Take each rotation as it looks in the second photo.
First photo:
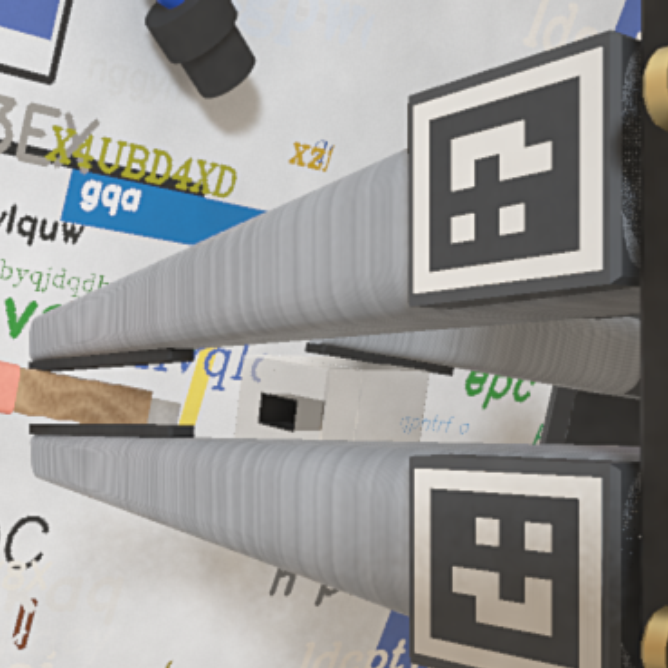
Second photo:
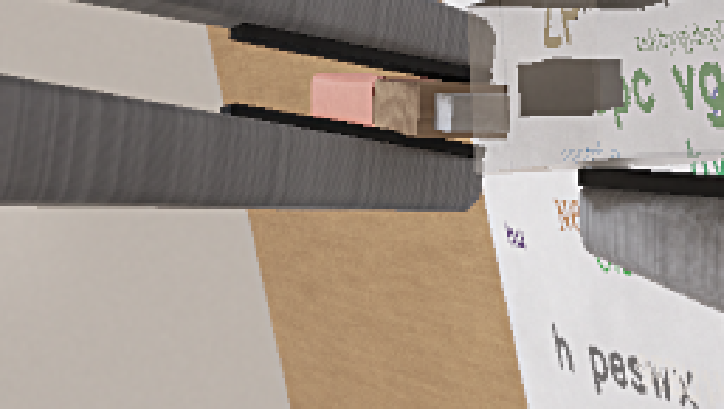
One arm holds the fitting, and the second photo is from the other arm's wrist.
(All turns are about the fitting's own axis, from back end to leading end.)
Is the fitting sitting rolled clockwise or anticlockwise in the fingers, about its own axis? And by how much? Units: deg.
anticlockwise, 7°
